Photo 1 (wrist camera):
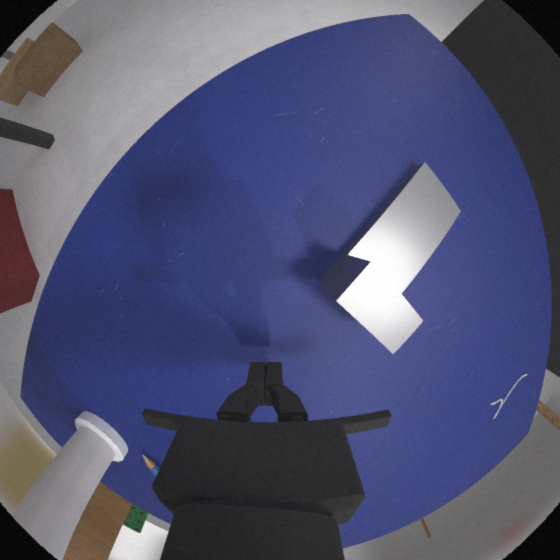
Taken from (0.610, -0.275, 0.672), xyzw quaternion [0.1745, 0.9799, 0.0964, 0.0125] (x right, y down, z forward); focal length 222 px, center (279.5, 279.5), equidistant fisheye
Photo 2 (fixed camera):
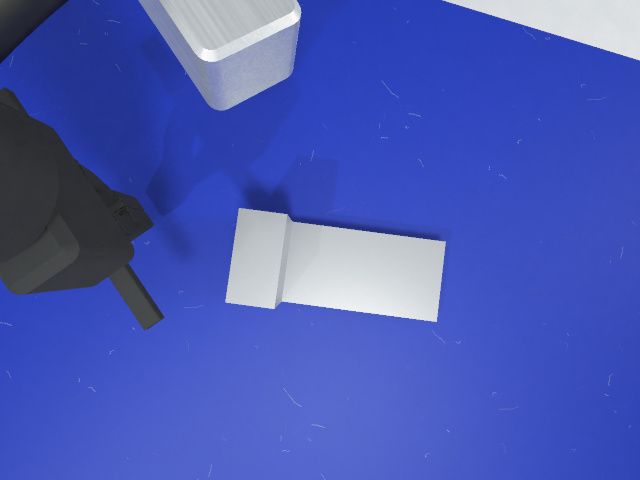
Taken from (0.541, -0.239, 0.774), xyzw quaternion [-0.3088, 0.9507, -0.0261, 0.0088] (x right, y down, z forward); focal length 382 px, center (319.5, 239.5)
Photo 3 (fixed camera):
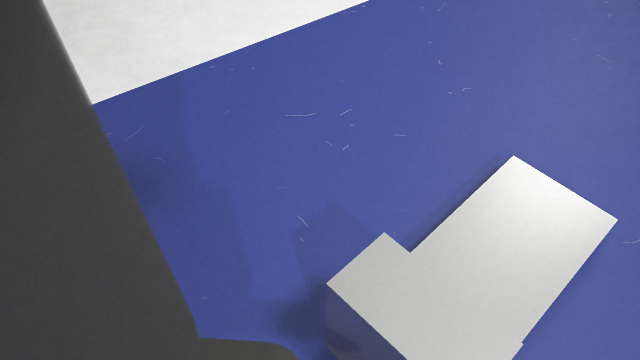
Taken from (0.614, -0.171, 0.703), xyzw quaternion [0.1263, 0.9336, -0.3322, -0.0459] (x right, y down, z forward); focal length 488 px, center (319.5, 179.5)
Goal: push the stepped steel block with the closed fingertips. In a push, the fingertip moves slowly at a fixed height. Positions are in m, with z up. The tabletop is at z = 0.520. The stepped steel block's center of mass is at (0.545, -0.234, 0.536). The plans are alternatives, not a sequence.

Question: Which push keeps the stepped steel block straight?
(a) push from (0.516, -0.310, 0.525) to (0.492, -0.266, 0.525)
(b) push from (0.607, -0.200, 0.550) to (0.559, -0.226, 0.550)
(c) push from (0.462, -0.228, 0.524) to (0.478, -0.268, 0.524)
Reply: (b)

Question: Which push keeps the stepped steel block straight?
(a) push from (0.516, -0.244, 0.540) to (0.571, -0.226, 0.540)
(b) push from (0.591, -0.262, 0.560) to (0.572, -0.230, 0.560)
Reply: (a)
